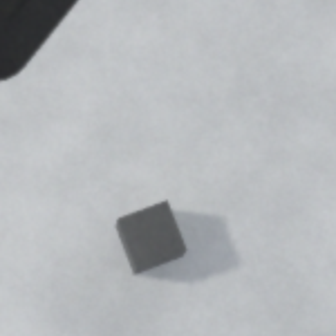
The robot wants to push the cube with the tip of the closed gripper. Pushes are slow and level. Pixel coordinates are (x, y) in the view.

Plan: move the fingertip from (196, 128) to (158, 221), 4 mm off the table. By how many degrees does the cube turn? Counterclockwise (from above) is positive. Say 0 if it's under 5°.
0
